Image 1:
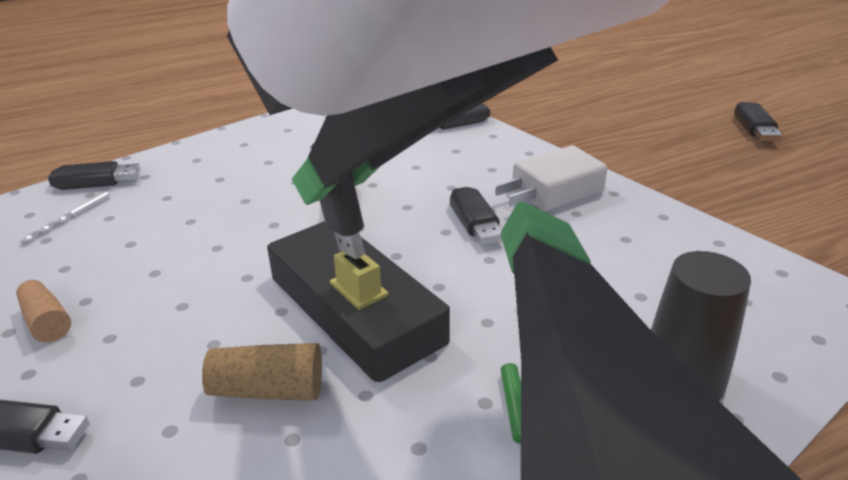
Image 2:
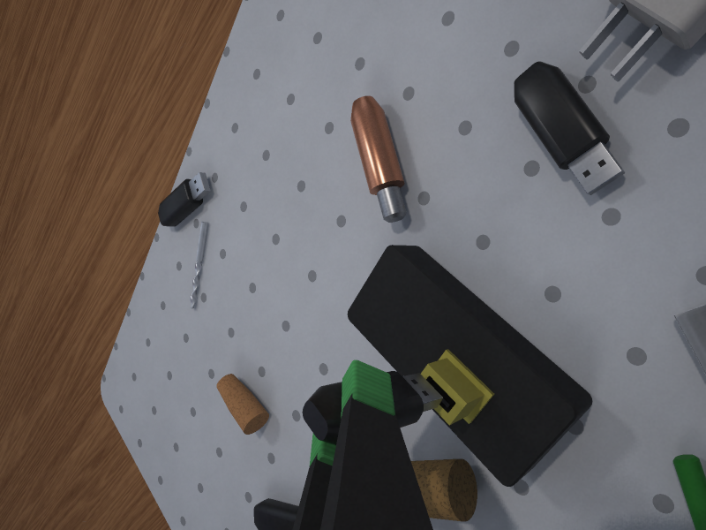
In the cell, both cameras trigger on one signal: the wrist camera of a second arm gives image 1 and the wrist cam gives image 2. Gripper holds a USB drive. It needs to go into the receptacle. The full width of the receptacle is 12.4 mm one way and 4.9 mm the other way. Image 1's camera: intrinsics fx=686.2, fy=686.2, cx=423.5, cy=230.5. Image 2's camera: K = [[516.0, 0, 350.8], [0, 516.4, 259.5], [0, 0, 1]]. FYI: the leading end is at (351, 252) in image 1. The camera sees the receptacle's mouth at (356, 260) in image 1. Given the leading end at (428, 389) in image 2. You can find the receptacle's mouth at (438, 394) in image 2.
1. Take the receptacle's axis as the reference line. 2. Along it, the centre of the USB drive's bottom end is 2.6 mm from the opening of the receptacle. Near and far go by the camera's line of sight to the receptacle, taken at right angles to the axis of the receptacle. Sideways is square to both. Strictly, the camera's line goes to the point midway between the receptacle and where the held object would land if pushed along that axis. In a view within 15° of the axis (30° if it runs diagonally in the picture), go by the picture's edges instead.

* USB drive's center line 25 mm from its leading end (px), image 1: (338, 197)
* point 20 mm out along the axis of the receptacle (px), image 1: (352, 218)
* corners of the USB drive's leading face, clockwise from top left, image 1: (338, 250), (347, 244), (365, 254), (356, 259)
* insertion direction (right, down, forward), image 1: [0.02, 0.83, 0.56]
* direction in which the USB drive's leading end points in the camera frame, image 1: [0.16, 0.84, 0.52]
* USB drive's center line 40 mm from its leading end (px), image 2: (335, 414)
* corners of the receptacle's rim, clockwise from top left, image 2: (429, 375), (456, 403), (447, 413), (421, 385)
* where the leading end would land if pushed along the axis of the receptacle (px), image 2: (432, 388)
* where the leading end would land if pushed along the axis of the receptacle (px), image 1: (352, 257)

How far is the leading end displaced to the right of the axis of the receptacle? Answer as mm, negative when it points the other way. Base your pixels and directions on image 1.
-1.5

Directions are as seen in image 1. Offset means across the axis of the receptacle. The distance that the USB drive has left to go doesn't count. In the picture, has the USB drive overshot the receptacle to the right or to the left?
It has overshot to the left.

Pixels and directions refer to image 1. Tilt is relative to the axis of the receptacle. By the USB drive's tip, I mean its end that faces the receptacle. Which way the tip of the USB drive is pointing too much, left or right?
It points too much to the right.

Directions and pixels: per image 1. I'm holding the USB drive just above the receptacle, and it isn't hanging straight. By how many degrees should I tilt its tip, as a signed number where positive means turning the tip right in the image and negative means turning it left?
-8°

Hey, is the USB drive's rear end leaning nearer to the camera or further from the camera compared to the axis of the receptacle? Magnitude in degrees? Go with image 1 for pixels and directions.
further, 3°

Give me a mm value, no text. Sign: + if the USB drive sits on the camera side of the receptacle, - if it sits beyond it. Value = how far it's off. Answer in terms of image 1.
-2.4

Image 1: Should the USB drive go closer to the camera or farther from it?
Closer

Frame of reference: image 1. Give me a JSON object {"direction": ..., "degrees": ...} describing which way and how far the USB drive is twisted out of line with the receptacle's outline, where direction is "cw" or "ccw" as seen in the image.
{"direction": "ccw", "degrees": 4}

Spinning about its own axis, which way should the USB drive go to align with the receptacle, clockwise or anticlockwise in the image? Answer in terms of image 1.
It should go clockwise.
